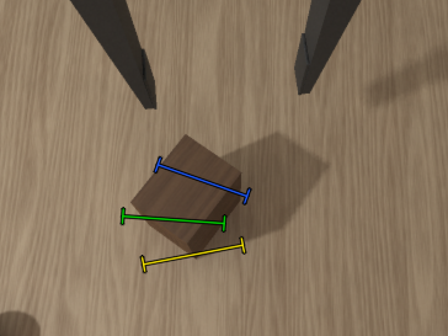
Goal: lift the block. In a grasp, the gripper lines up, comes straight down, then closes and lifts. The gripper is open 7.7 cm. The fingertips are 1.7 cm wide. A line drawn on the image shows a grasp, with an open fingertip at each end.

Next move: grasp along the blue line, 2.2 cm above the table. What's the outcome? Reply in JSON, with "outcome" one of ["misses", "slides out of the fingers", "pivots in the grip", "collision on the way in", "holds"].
{"outcome": "holds"}
